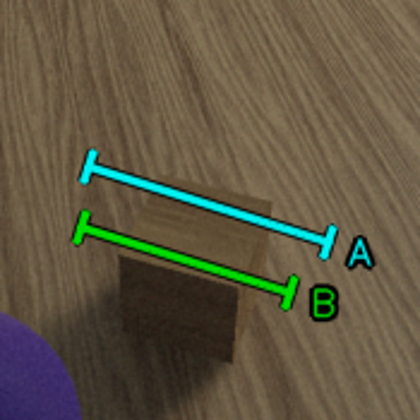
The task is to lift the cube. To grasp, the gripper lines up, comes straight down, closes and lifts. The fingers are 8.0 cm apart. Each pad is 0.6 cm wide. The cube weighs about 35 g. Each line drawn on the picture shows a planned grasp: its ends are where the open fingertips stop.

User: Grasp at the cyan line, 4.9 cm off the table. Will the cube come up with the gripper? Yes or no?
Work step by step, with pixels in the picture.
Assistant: Open fingertips: (88, 166) and (328, 242)
Way in: clear.
Between the pads: nothing. They close 1.1 cm short of it.
Answer: No
